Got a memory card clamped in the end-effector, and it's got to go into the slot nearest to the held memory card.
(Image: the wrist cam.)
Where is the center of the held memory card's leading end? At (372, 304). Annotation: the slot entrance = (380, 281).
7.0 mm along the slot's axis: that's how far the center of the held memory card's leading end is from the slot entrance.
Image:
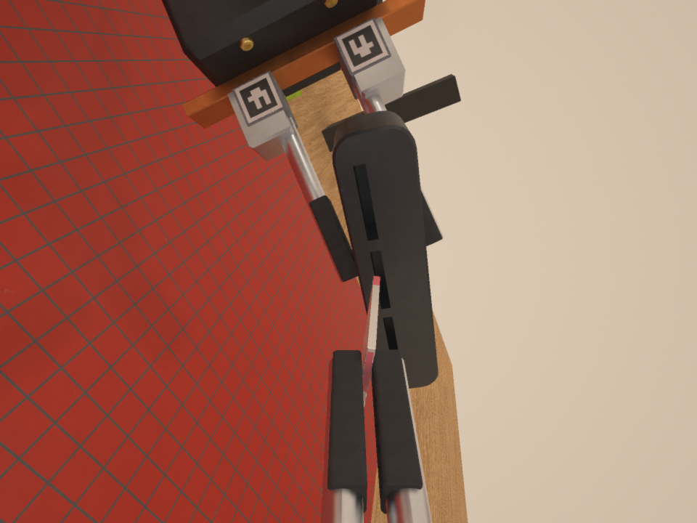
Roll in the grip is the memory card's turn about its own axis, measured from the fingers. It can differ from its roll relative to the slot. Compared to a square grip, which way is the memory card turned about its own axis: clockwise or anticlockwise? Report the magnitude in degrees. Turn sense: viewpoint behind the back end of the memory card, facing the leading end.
6° clockwise

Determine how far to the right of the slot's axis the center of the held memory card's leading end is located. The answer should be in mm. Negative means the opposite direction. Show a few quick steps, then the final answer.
Leading end at (372, 304), slot at (380, 281)
Gap along the axis ≈ 7.0 mm
Pushed straight in, it lands at (370, 291)
Its miss has a component of 11.1 px to the left
Scale that way ≈ 2.8 px/mm
Offset = 11.1 / 2.8 = 4.0 mm
Final answer: -4.0

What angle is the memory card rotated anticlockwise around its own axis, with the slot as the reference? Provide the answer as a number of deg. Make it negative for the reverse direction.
-17

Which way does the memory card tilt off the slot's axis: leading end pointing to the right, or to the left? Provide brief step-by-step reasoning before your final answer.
Leading end at (372, 304)
30 mm back along its center line: (366, 373)
If it were straight, that would be at (378, 374)
The difference has a component of 12.3 px to the left
At about 3.64 px/mm, that's 12.3 / 3.64 = 3.4 mm
Its back end leans asin(3.4 / 30) = 7° that way, so its leading end points to the right
Final answer: right

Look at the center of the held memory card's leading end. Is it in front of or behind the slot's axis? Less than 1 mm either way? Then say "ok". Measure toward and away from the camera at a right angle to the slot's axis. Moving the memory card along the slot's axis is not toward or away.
behind

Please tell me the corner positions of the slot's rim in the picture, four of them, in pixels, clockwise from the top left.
(369, 252), (380, 250), (390, 307), (381, 309)

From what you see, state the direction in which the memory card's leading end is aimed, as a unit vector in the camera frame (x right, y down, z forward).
[0.11, -0.54, 0.84]

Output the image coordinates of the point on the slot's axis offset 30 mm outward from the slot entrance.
(389, 343)

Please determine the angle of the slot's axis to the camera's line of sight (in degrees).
36
